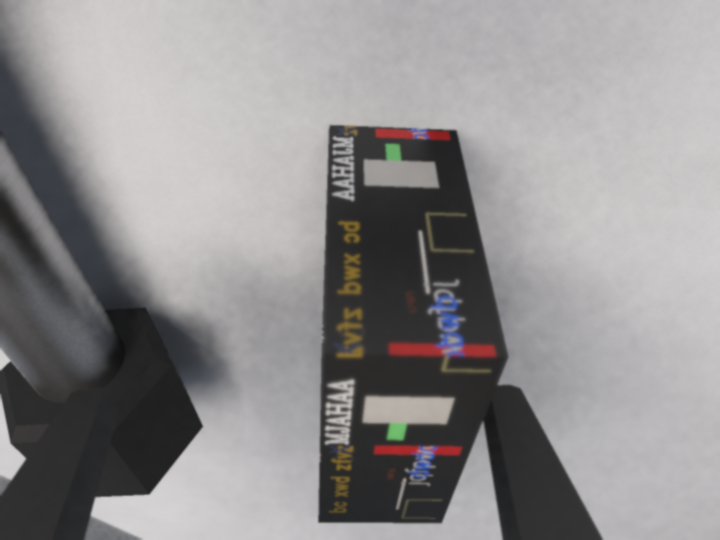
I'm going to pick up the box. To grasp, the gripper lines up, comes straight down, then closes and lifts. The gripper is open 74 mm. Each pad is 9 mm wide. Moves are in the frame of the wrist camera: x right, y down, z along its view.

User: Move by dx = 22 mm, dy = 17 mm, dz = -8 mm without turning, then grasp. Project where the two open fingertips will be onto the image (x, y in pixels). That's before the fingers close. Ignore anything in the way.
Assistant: [211, 498] and [608, 493]

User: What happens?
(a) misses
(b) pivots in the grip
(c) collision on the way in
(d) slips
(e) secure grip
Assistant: a
